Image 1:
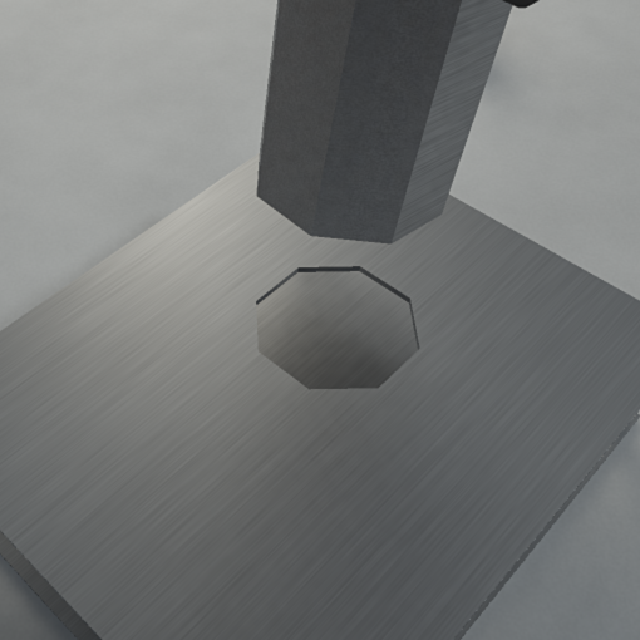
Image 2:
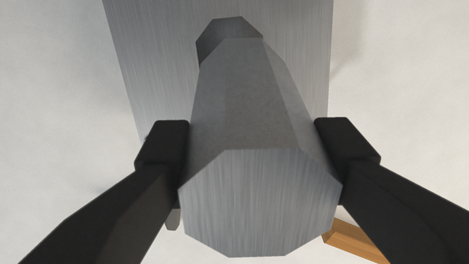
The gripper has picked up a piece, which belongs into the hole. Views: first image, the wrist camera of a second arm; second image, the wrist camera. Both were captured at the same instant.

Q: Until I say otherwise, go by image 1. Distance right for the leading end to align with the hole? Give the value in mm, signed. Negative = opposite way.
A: +2

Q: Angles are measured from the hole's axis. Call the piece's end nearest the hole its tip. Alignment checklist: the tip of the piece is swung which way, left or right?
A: left

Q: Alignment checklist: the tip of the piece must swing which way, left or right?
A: right

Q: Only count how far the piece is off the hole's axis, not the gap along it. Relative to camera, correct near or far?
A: Near

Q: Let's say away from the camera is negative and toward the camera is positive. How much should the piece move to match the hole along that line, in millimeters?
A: +6 mm

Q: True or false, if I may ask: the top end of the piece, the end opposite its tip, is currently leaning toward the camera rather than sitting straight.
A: False

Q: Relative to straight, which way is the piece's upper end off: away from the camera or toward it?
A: Its upper end is off away from the camera.
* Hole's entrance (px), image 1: (336, 324)
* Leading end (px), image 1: (347, 182)
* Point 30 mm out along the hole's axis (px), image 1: (350, 227)
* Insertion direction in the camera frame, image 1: [0.02, 0.59, 0.81]
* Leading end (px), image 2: (242, 79)
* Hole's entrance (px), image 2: (230, 53)
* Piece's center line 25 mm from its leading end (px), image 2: (246, 107)
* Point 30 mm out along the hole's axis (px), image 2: (230, 67)
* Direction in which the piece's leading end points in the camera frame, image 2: [-0.03, -0.56, 0.83]
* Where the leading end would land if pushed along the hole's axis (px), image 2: (239, 59)
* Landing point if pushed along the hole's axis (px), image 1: (331, 303)
